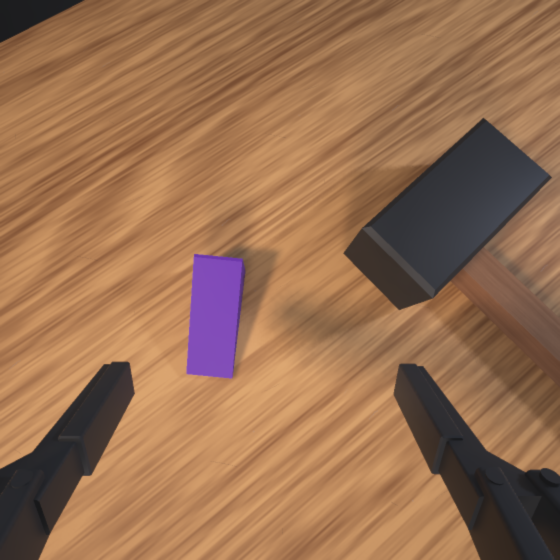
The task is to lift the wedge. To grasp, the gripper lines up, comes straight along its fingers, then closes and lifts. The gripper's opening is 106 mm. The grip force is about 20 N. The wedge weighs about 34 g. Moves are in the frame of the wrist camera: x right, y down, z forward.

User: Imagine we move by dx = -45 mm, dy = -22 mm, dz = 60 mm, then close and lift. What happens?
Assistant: The fingers miss it, and close on air.

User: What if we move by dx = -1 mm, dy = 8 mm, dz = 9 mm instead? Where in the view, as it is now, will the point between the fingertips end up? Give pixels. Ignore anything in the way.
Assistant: (264, 392)

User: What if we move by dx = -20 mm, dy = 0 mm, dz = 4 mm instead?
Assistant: (217, 374)

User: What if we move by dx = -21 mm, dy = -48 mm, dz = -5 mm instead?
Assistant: (210, 257)

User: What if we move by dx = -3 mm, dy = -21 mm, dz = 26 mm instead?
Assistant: (262, 318)

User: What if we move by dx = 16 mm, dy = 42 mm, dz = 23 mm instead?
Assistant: (302, 454)

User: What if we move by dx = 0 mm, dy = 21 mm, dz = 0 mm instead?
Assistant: (266, 430)

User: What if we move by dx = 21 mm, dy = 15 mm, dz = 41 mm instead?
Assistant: (308, 385)
